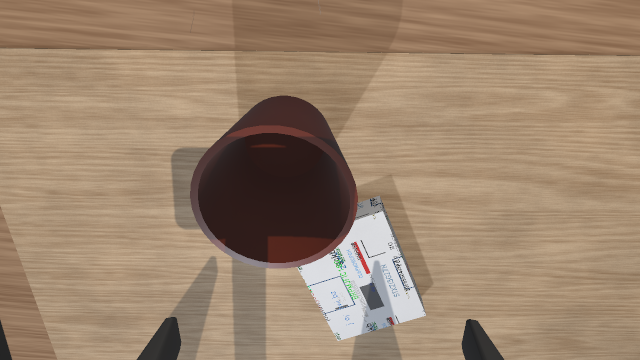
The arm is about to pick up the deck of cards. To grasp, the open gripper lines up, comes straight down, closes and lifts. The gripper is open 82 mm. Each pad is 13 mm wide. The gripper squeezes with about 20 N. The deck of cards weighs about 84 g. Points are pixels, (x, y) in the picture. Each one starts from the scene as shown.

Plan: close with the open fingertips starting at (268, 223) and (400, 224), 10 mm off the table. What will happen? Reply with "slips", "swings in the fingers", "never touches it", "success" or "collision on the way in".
slips

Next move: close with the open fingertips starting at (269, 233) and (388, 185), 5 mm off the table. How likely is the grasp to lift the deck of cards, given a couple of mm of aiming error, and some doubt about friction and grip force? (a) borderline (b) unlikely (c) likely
b

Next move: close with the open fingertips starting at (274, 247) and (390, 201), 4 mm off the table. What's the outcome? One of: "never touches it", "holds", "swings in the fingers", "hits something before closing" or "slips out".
holds

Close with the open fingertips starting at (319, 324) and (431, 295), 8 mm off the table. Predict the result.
It's held firmly, and lifts cleanly.

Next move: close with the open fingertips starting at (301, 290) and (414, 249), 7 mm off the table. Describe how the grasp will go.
It's held firmly, and lifts cleanly.

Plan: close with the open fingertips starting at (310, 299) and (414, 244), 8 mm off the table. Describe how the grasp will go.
It's held firmly, and lifts cleanly.

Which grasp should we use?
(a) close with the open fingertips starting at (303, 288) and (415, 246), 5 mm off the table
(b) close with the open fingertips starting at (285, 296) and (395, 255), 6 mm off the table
(a)

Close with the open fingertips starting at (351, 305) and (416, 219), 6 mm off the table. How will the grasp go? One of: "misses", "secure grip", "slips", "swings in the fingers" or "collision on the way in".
collision on the way in

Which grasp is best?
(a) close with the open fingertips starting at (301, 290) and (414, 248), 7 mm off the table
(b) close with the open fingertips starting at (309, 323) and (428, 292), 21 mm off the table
(a)
